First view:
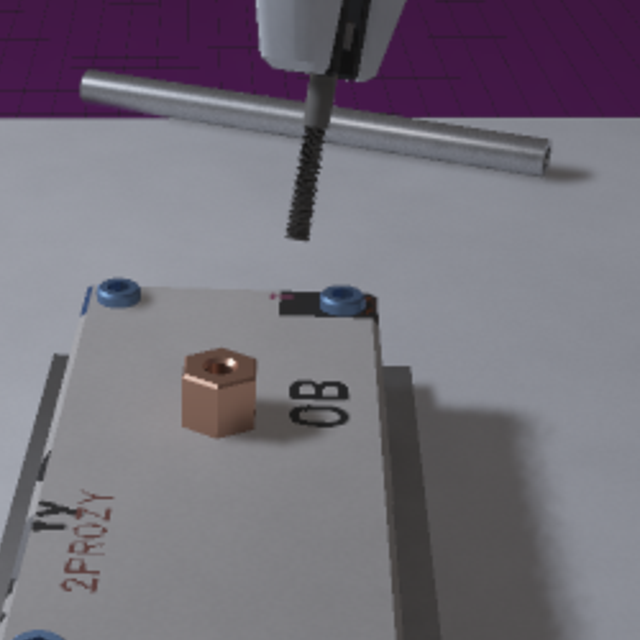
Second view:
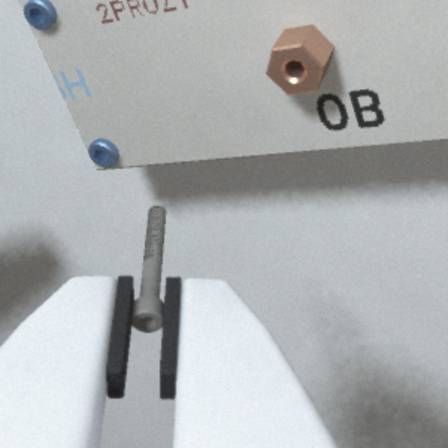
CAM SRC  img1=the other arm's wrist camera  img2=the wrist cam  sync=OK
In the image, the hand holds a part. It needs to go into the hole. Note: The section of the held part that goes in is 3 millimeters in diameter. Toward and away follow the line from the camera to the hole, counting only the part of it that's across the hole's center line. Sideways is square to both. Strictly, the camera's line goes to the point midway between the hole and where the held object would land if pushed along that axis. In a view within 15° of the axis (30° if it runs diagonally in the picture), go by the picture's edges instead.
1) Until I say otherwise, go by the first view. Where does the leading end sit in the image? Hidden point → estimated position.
(296, 239)
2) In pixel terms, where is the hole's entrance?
(220, 365)
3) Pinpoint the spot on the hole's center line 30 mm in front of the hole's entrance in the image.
(225, 147)
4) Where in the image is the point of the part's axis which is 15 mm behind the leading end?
(319, 102)
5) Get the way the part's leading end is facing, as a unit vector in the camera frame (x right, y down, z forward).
[-0.14, 0.96, 0.23]
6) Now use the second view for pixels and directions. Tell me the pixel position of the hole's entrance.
(293, 71)
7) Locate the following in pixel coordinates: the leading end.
(157, 211)
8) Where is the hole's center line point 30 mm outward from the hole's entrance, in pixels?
(235, 170)
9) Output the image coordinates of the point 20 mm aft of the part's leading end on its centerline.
(149, 302)
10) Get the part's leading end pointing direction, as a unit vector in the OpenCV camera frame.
[0.00, -0.55, 0.83]
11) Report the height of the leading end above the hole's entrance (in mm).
26.8 mm
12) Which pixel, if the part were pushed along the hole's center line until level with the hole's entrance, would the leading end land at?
(215, 124)
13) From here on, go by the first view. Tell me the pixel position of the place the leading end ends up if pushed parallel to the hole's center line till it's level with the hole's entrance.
(286, 444)
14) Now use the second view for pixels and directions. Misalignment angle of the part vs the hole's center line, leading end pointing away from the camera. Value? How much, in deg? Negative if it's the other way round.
9
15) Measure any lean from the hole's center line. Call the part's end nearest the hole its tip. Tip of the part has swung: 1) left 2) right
1
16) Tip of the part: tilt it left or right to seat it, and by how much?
Right by 19°
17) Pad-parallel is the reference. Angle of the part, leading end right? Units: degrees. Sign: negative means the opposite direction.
0
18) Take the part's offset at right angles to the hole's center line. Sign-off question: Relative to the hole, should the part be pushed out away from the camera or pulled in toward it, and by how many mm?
In toward the camera, 19.4 mm
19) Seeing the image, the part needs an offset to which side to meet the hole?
The right
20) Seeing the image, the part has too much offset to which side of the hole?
The left
